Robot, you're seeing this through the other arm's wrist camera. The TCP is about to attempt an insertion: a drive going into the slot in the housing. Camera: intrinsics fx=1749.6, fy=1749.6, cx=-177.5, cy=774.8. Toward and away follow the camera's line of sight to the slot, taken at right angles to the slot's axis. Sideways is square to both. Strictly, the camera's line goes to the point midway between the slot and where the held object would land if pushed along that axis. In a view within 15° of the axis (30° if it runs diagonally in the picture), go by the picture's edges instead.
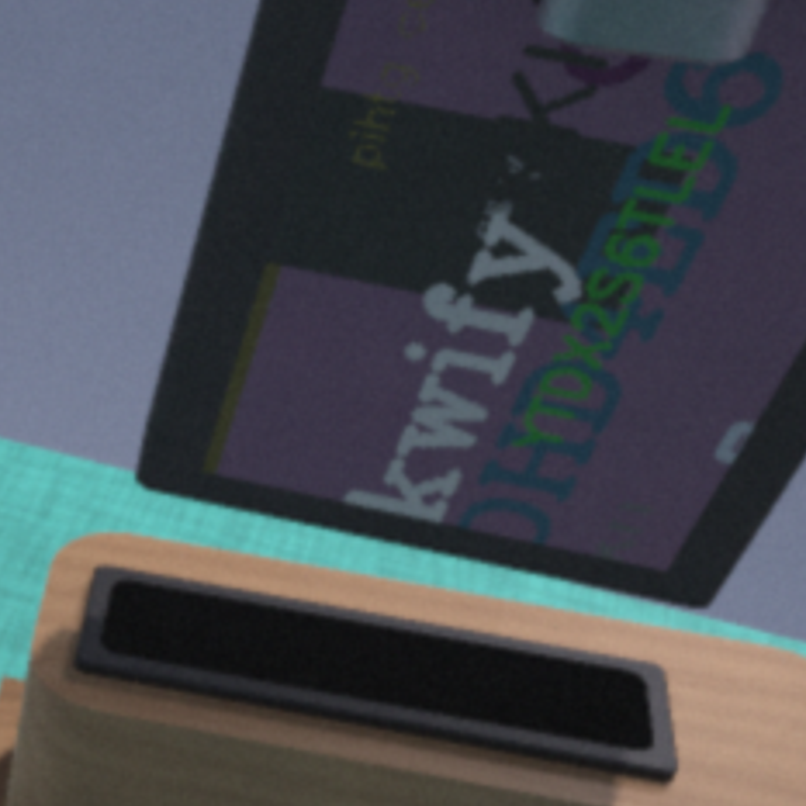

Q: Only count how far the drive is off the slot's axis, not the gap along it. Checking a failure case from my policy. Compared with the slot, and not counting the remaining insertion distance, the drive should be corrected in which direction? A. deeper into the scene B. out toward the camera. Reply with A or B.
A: B

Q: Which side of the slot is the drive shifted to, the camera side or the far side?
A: The far side, 3.1 mm.

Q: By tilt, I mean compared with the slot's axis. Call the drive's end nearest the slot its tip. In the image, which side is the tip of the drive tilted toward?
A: Left

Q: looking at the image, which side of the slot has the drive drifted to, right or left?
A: left

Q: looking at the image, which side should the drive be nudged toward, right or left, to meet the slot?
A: right

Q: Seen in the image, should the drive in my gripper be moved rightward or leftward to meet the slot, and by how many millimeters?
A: Rightward, 0.7 mm

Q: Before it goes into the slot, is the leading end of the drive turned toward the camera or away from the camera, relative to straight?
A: away

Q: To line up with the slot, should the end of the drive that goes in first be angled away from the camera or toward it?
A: toward
